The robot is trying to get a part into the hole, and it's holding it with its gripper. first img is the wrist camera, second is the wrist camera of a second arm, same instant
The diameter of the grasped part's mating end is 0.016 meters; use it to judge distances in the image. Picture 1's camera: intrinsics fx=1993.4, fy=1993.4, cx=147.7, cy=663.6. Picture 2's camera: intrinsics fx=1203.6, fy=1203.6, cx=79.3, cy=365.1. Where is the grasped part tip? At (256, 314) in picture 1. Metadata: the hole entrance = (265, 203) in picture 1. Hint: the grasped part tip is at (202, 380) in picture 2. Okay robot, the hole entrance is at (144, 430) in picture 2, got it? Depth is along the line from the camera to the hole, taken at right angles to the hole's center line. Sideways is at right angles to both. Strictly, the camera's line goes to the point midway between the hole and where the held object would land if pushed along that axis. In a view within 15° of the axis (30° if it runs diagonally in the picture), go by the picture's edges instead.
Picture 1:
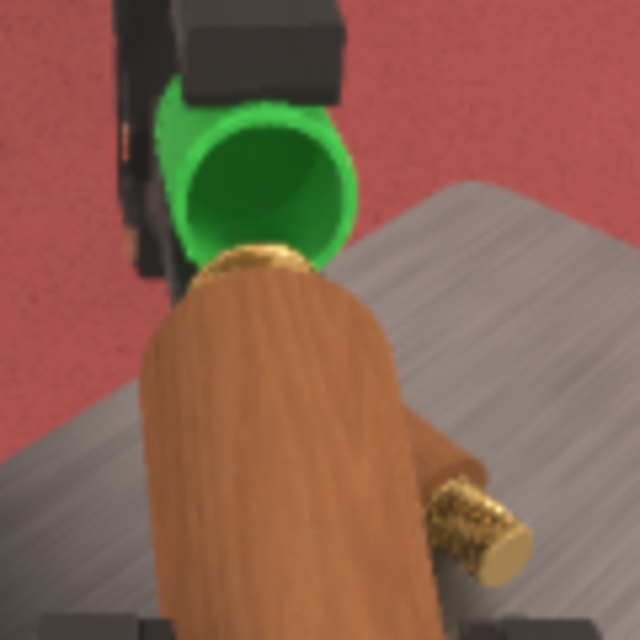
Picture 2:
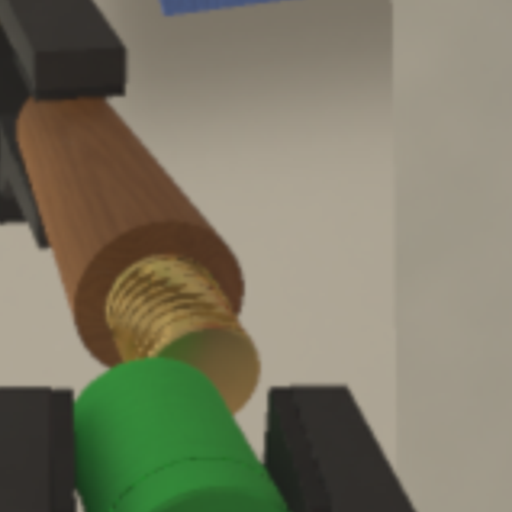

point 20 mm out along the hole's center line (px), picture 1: (288, 268)
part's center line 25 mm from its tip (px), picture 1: (269, 408)
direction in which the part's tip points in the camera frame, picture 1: [0.00, -0.50, 0.87]
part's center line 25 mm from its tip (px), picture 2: (152, 289)
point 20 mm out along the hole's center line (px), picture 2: (110, 354)
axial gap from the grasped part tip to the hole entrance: 8 mm
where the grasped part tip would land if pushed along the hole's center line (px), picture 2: (220, 412)
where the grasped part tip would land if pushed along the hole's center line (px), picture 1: (248, 287)
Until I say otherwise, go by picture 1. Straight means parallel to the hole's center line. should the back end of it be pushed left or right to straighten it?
right
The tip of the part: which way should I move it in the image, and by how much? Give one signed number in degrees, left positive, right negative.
3°
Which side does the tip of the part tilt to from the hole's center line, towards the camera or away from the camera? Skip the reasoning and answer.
away
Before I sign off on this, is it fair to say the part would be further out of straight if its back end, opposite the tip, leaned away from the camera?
No
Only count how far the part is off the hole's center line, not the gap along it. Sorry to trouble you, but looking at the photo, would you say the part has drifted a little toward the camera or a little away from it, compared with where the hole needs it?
away
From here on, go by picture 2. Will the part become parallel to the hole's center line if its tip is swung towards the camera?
yes
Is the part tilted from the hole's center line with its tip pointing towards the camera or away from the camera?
away
